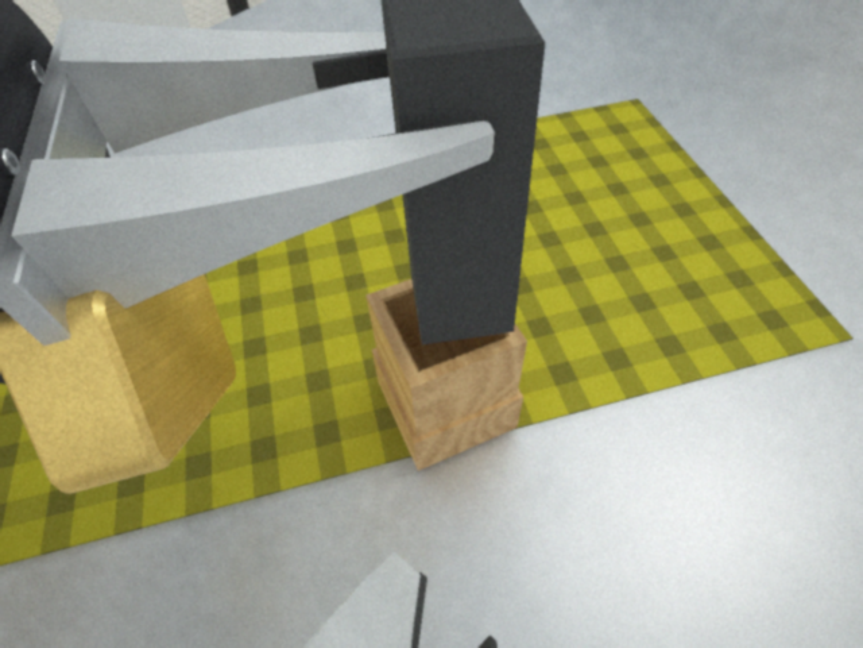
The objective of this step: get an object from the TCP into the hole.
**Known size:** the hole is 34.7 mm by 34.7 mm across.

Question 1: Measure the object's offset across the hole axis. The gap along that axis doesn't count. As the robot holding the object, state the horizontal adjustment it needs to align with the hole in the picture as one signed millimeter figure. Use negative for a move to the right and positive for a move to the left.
+6.3 mm
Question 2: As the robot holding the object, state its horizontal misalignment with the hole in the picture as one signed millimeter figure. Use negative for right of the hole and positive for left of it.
-6.3 mm
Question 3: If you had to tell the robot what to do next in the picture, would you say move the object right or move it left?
I'd say move it left.
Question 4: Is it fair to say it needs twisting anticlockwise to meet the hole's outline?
Yes
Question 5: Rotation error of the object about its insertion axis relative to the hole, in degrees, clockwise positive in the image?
+16
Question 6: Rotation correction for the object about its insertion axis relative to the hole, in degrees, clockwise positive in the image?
-16
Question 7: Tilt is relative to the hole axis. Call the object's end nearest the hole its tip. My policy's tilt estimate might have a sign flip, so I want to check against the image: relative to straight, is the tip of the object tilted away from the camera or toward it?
The tip is tilted toward the camera.
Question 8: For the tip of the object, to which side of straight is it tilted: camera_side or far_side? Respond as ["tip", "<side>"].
["tip", "camera_side"]
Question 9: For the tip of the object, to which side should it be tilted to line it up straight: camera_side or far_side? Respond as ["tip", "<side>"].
["tip", "far_side"]
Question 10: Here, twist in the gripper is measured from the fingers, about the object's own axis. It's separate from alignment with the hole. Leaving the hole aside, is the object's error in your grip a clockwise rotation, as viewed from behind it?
Yes
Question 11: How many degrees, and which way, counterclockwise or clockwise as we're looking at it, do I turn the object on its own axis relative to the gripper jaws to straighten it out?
6 degrees counterclockwise
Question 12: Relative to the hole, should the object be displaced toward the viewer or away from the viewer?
Toward the viewer
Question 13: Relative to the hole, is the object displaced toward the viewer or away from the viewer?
Away from the viewer
